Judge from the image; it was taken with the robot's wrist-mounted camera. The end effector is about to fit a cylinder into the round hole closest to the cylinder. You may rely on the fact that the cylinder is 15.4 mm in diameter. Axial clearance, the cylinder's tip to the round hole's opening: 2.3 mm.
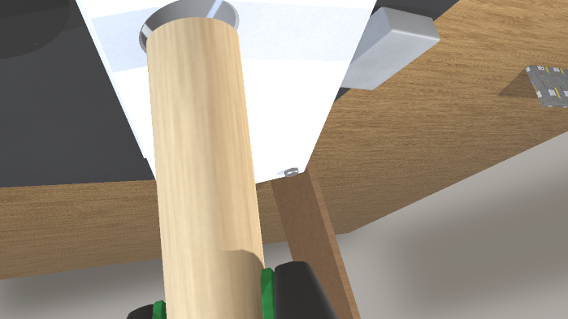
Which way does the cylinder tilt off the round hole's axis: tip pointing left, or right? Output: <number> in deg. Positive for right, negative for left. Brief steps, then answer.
Tip at (192,44)
30 mm back along its center line: (209,221)
If it were straight, that would be at (237,213)
The difference has a component of 29.2 px left
At about 6.54 px/mm, that's 29.2 / 6.54 = 4.5 mm
Its tail end leans asin(4.5 / 30) = 9° that way, so its tip points right
Final answer: 9
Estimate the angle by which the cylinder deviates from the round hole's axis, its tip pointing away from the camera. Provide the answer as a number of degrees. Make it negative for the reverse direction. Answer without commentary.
-3
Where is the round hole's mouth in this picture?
(189,32)
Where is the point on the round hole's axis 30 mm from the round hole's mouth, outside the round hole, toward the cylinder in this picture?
(233,199)
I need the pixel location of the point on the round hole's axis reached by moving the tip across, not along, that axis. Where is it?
(192,44)
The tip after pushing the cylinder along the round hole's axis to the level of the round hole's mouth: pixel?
(189,32)
